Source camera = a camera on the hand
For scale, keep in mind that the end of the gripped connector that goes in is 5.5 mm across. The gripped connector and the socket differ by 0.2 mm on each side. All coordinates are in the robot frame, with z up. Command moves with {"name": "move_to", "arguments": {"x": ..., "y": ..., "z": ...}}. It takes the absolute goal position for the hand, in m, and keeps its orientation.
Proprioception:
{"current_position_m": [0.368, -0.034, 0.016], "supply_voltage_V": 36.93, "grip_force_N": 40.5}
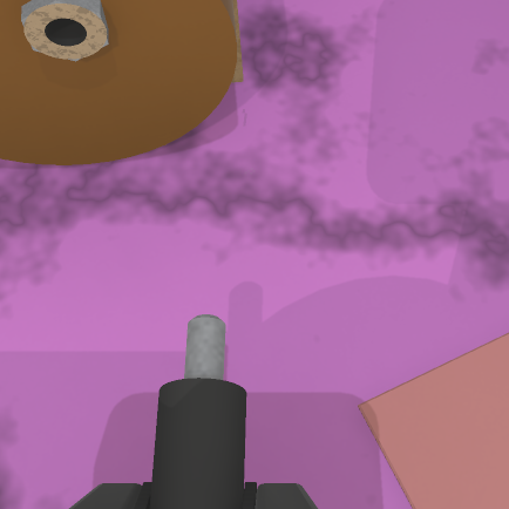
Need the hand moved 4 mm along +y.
{"name": "move_to", "arguments": {"x": 0.368, "y": -0.030, "z": 0.016}}
